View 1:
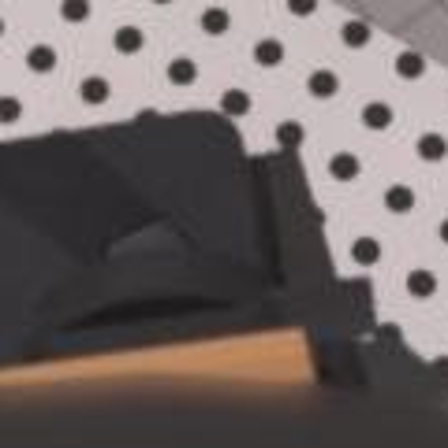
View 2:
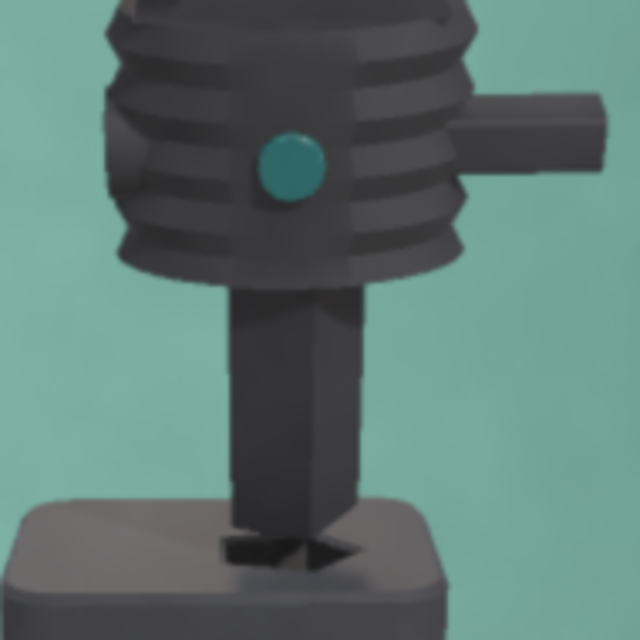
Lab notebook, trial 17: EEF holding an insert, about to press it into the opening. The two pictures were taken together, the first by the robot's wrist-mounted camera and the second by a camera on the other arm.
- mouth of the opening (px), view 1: [153, 269]
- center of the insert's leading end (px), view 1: [153, 266]
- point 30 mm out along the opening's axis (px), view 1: [142, 254]
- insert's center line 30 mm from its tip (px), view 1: [154, 345]
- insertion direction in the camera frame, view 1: [0.02, -0.01, 1.00]
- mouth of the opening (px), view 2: [285, 549]
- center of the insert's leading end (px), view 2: [288, 507]
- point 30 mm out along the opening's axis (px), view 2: [289, 100]
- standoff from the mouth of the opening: 3.0 mm
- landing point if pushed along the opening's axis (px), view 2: [287, 548]
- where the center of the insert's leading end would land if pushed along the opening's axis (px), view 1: [154, 267]
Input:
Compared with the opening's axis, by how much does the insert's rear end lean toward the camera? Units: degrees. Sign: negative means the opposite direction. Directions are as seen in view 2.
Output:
16.0
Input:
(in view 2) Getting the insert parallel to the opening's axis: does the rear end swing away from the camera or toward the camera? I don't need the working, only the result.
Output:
away
